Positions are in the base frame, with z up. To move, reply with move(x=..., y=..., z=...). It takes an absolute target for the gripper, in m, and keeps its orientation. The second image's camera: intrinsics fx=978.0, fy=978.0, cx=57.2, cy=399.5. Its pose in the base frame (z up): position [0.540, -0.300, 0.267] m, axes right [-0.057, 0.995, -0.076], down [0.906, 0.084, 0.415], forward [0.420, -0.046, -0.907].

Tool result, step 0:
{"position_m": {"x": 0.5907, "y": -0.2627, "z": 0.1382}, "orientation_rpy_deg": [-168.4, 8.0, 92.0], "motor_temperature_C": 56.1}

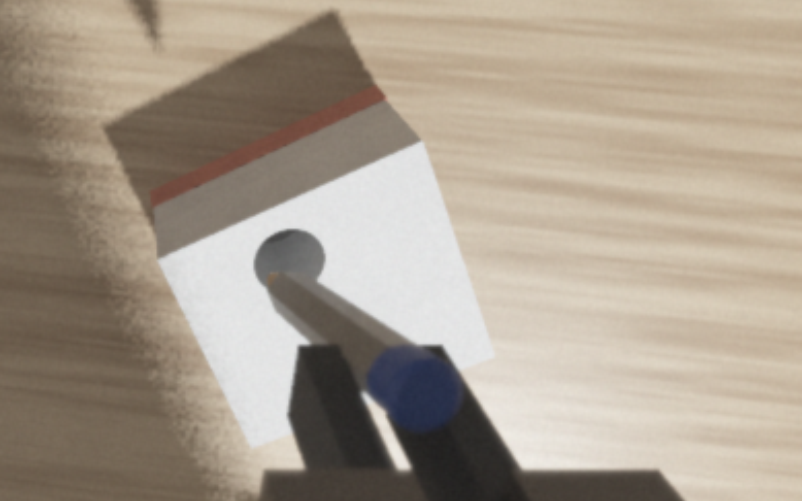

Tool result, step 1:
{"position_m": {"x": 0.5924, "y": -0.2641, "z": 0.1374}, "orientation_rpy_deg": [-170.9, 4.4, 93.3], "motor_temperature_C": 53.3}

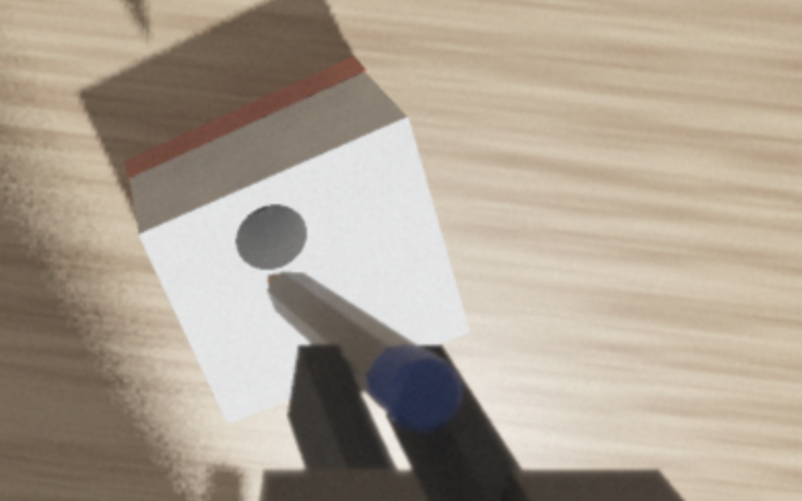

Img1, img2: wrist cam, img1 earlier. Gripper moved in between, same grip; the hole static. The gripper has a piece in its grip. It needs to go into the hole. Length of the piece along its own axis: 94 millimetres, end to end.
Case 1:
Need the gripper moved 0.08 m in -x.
move(x=0.5124, y=-0.2641, z=0.1374)
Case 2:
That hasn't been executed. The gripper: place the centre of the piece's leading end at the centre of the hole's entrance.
move(x=0.5913, y=-0.2605, z=0.1104)
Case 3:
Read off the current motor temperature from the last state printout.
53.3 C
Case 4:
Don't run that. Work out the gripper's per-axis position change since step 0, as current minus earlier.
{"x": 0.0017, "y": -0.0014, "z": -0.0008}
